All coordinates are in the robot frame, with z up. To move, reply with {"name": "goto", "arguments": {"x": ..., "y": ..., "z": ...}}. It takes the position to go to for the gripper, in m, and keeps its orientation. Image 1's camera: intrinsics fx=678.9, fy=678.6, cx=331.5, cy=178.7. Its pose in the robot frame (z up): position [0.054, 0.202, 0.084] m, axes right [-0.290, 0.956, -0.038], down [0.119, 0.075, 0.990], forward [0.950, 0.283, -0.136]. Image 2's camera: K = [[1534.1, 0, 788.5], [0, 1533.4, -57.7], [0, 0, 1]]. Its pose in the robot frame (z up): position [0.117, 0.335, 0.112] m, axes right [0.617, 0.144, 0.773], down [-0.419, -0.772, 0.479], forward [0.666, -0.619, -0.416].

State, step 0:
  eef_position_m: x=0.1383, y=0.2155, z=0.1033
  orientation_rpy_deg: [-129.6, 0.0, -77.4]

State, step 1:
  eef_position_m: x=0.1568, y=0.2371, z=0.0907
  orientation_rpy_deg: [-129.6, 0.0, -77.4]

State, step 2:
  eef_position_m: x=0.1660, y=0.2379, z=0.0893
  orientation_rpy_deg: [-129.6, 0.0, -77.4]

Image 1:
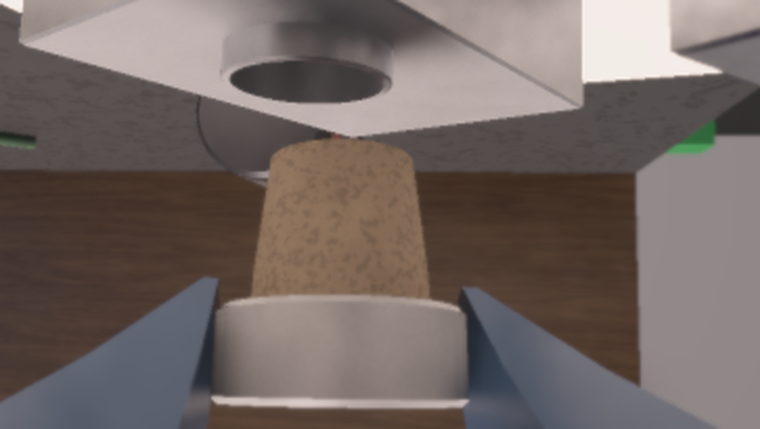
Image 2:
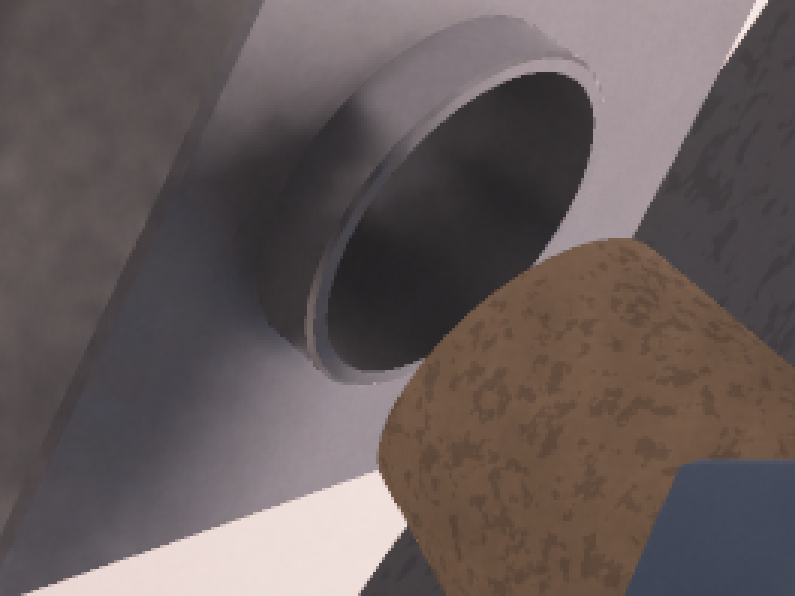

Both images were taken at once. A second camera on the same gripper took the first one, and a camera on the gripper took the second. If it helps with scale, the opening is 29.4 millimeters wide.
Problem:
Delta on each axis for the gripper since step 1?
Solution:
x=0.0092, y=0.0008, z=-0.0014
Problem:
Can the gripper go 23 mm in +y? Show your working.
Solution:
Now at x=0.1660, y=0.2379, z=0.0893
Move by x=0.0000, y=0.0230, z=0.0000
x: 0.1660 + 0.0000 = 0.1660
y: 0.2379 + 0.0230 = 0.2609
z: 0.0893 + 0.0000 = 0.0893
Answer: {"name": "goto", "arguments": {"x": 0.1660, "y": 0.2609, "z": 0.0893}}
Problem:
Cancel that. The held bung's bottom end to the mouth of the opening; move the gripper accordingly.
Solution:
{"name": "goto", "arguments": {"x": 0.1751, "y": 0.2332, "z": 0.0732}}
